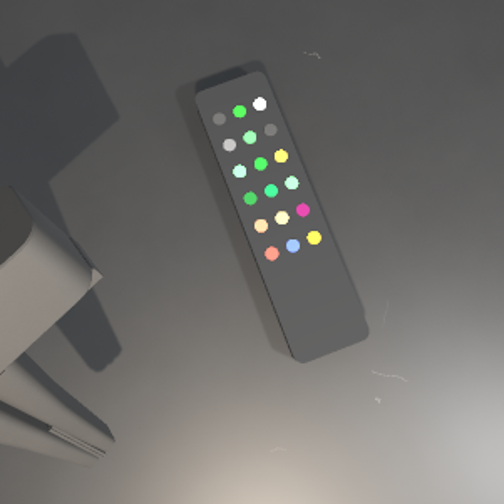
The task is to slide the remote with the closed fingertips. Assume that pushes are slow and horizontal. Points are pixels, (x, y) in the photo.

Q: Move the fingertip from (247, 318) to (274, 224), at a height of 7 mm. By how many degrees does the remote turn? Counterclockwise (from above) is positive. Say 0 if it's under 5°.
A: 13
